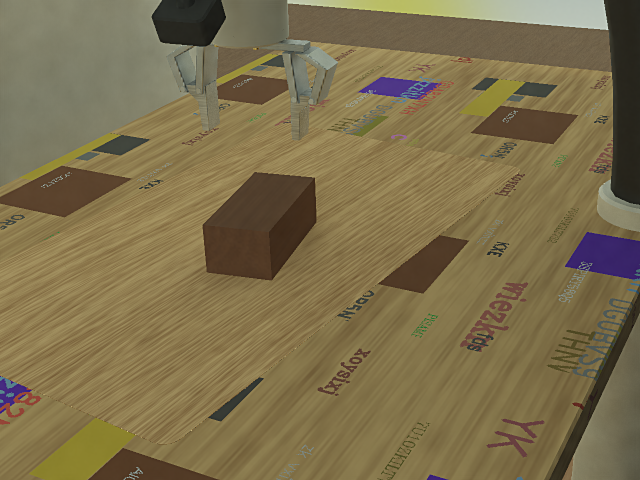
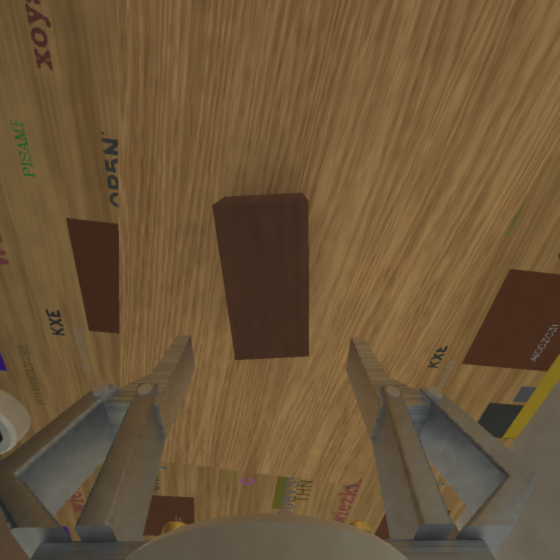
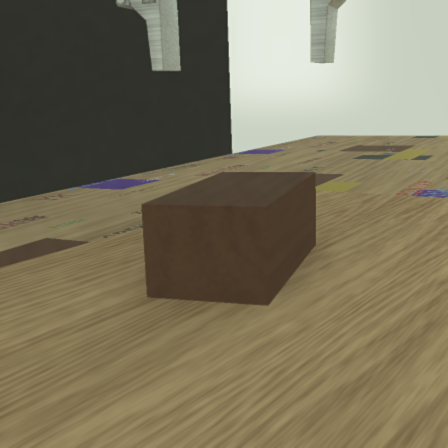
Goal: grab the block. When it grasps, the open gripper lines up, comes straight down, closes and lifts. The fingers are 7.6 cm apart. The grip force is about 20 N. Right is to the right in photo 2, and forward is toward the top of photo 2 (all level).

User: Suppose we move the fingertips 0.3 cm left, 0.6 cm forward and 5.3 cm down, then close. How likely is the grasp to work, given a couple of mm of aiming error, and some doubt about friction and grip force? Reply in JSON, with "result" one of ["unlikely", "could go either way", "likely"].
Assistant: {"result": "unlikely"}
